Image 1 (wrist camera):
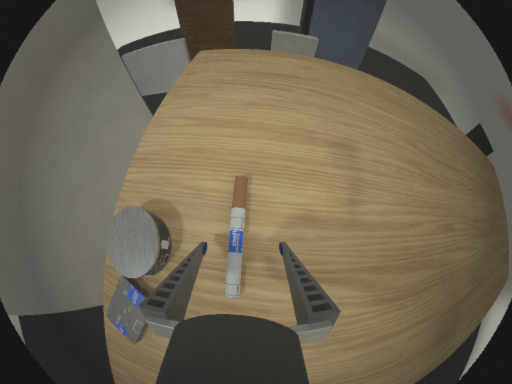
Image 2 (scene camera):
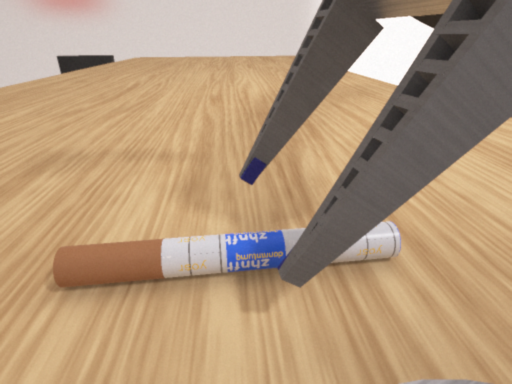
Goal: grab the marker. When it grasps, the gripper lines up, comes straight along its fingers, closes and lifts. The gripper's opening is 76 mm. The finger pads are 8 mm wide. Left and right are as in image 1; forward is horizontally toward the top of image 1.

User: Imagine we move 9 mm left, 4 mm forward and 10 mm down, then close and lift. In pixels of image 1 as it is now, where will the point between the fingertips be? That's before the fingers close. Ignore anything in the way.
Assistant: (235, 242)

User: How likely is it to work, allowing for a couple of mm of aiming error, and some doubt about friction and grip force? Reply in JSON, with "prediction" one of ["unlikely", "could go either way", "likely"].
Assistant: {"prediction": "likely"}

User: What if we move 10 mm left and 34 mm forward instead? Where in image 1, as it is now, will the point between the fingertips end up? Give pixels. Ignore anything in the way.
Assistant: (233, 214)

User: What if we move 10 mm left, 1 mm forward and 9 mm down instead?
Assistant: (234, 244)

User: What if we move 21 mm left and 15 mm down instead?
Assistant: (224, 245)

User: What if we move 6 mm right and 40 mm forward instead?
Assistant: (248, 209)
